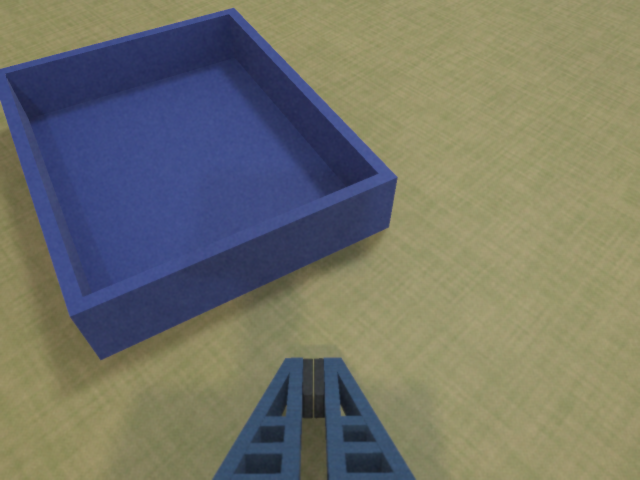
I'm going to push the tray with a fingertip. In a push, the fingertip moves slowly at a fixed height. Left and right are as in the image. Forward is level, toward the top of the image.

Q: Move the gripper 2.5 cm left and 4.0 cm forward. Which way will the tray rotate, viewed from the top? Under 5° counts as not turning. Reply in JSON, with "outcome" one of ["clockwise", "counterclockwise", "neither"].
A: {"outcome": "neither"}

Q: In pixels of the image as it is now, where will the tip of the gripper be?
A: (229, 243)
